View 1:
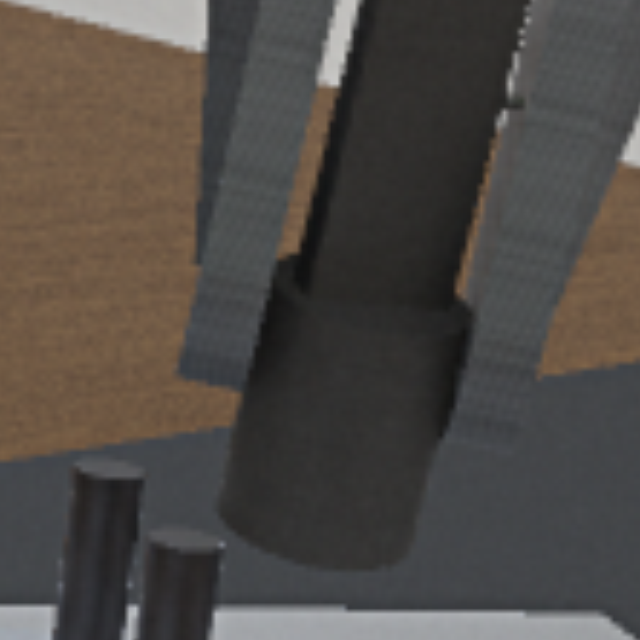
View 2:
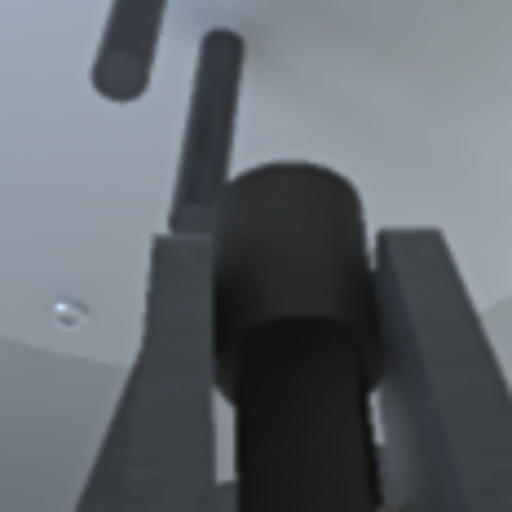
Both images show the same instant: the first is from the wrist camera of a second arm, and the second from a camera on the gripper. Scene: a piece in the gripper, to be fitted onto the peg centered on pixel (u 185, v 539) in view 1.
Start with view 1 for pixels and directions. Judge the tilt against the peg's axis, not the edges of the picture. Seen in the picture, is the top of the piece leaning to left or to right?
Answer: right
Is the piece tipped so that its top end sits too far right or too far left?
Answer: right
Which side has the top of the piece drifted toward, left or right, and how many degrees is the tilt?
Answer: Right, 6°
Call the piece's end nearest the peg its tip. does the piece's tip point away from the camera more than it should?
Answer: yes
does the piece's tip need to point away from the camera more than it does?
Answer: no
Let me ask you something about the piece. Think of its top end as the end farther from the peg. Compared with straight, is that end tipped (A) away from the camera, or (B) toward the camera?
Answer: B
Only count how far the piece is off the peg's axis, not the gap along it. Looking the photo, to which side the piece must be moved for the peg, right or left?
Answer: Left
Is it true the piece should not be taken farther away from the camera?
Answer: Yes
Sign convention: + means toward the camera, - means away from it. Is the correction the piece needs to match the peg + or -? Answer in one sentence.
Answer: The correction is +.
